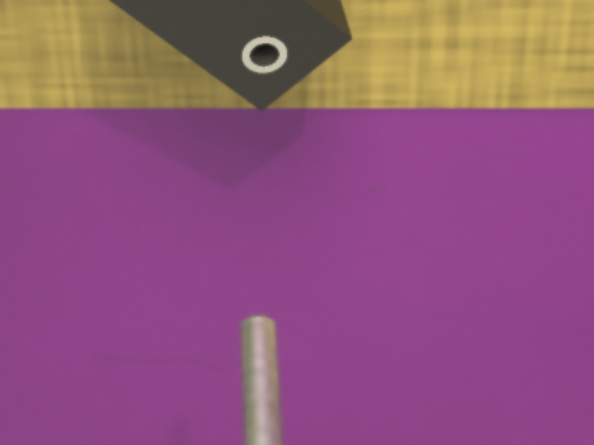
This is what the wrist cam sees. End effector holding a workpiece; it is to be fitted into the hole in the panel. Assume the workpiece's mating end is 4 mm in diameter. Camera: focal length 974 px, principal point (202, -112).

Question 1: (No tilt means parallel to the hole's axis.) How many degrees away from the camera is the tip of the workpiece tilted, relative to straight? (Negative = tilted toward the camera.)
-10°

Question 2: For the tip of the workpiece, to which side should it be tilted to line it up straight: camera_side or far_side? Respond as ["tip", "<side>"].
["tip", "far_side"]

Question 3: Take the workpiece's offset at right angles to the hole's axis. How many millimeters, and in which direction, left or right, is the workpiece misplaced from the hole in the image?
5.5 mm, left

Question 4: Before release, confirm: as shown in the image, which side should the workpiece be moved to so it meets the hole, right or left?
Right

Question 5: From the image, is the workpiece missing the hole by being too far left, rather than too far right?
Yes

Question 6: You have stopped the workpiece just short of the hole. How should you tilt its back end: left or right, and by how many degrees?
Right, 4°

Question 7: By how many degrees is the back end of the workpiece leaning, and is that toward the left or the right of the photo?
4°, toward the left.

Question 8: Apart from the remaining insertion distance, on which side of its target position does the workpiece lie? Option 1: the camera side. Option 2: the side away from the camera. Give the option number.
1

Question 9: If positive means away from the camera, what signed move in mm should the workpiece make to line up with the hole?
+0.8 mm

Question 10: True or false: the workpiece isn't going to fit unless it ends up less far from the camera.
False
